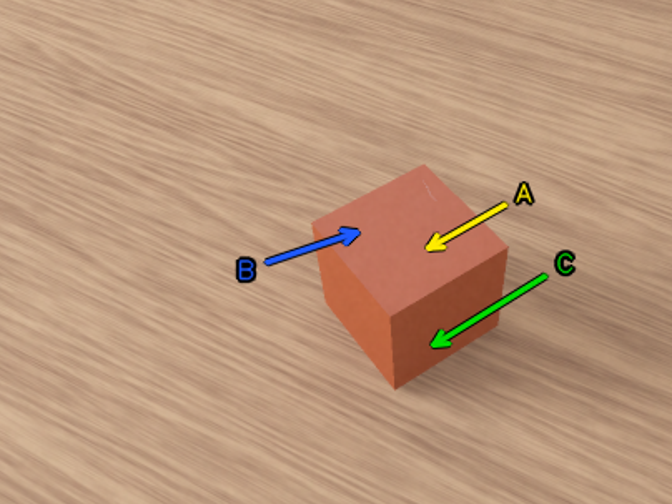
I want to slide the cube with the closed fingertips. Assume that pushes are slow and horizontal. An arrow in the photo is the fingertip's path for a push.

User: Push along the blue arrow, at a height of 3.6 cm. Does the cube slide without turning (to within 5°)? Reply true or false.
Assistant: false
